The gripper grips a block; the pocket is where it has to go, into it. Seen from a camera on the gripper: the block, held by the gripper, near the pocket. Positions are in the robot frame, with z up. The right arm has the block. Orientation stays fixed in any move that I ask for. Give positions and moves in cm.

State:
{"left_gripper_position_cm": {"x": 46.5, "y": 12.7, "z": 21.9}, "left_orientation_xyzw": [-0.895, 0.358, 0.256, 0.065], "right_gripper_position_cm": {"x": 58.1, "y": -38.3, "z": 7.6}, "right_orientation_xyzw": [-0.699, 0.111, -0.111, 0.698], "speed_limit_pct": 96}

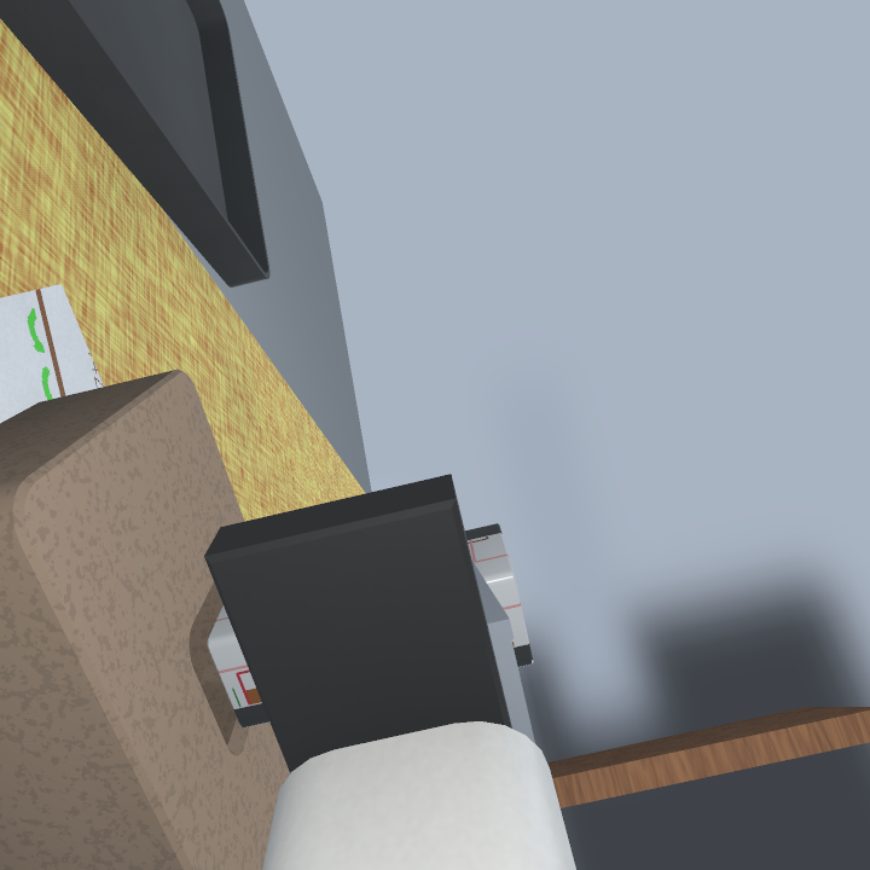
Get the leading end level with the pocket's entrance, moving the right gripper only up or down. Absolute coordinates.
{"x": 58.1, "y": -38.3, "z": 7.4}
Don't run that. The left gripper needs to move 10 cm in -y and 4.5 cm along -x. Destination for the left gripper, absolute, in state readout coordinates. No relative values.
{"x": 42.0, "y": 2.7, "z": 21.9}
